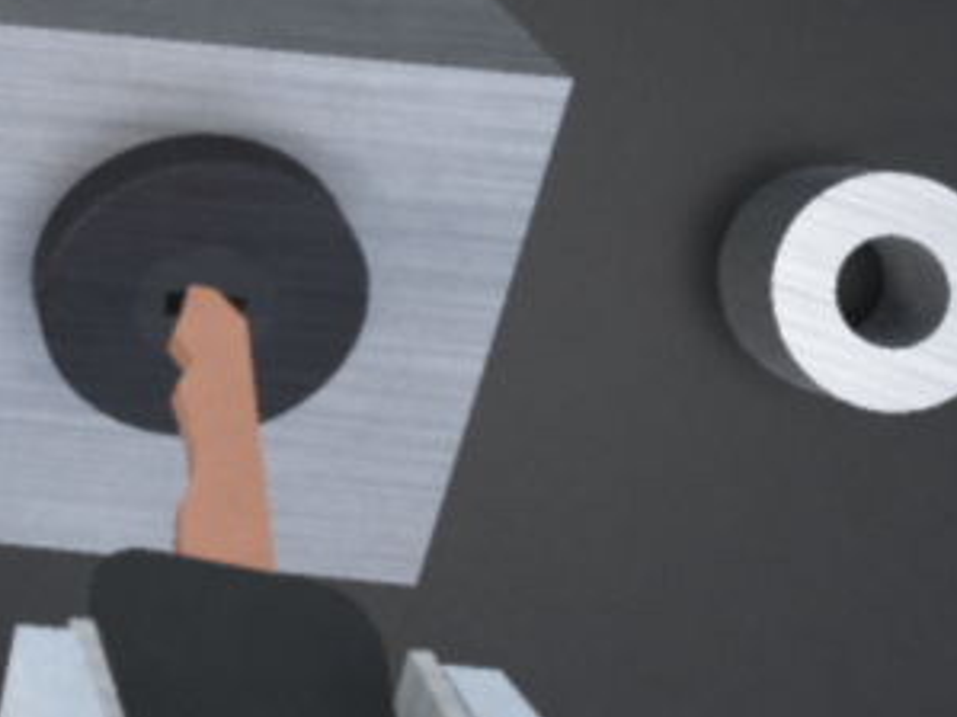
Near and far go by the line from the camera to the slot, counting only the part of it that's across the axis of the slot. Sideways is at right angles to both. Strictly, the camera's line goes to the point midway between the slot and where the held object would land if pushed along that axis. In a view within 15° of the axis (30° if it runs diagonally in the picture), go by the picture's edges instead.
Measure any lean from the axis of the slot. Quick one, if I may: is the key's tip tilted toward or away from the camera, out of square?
Toward
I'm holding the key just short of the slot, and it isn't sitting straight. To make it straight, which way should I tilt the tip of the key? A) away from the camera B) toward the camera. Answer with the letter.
A
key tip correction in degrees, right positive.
-13
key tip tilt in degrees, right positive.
13
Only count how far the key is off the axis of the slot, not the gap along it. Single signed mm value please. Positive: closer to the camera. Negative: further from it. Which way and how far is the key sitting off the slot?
5.9
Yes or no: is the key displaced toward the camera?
Yes
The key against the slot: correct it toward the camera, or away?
away
